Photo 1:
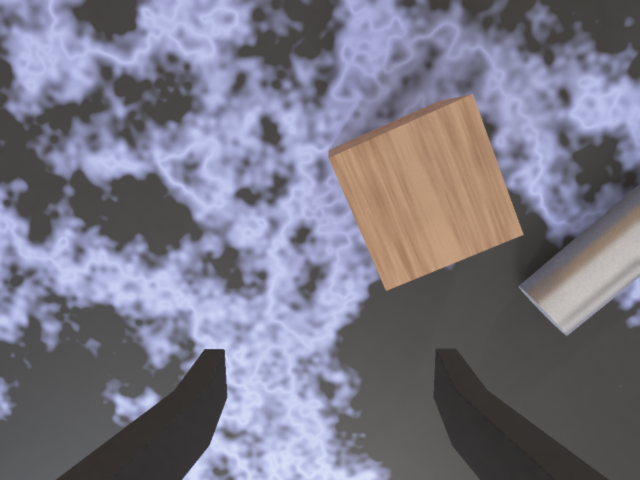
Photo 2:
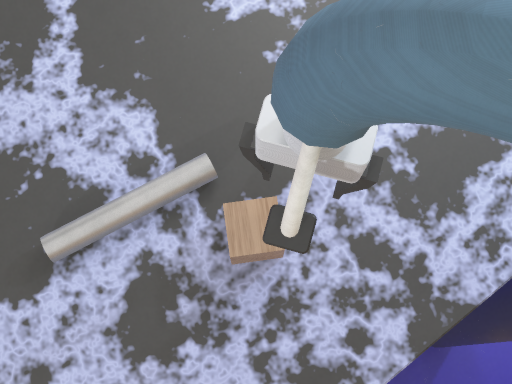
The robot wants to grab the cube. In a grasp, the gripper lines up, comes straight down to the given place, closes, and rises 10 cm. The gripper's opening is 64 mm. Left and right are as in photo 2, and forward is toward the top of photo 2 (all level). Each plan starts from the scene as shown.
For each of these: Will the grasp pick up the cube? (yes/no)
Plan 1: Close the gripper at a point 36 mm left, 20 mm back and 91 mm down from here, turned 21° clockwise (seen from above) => no
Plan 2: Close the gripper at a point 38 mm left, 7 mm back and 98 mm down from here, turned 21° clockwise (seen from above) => no
